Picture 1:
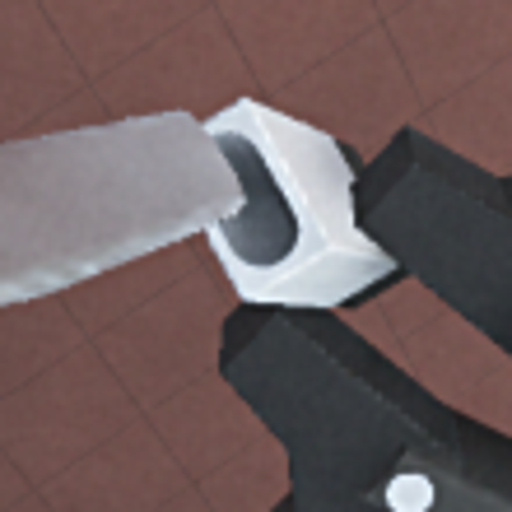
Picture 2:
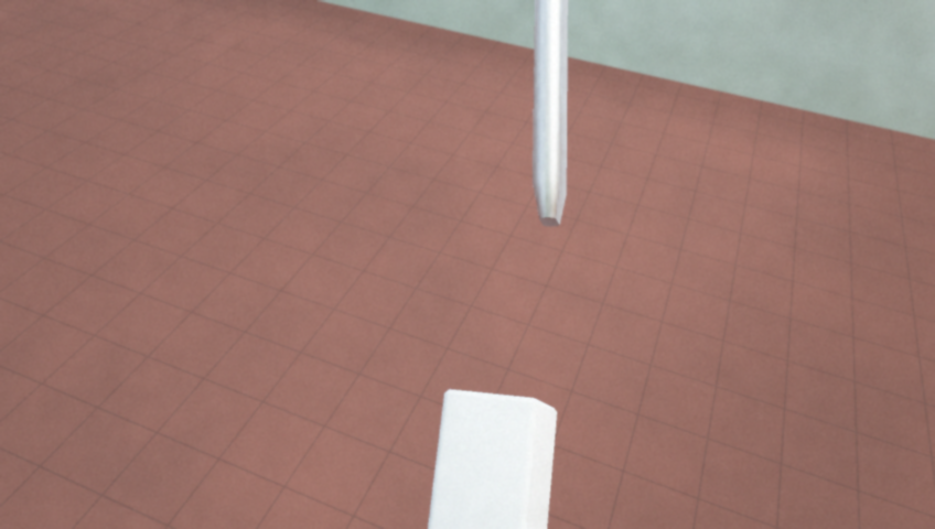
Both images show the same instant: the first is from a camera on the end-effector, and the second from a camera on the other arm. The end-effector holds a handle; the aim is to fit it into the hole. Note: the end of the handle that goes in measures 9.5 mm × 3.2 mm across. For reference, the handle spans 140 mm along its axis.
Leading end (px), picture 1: (213, 161)
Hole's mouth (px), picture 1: (244, 199)
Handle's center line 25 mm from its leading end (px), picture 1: (128, 186)
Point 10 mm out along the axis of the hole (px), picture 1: (216, 191)
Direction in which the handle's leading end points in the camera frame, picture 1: [0.14, -0.16, 0.98]
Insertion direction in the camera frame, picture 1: [0.16, -0.01, 0.99]
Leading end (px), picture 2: (549, 222)
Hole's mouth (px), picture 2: (505, 399)
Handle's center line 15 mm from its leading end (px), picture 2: (550, 96)
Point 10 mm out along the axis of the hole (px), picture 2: (514, 309)
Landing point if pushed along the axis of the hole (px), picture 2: (532, 402)
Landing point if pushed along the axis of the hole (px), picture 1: (271, 179)
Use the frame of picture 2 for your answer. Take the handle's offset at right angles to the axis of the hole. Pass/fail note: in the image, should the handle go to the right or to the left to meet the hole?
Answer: To the left
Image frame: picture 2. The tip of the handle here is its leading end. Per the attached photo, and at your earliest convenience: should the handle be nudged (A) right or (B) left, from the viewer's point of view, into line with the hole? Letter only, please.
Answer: B
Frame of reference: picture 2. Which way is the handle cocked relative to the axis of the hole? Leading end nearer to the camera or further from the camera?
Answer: Further
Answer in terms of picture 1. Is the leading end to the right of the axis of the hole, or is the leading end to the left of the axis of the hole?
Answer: Right
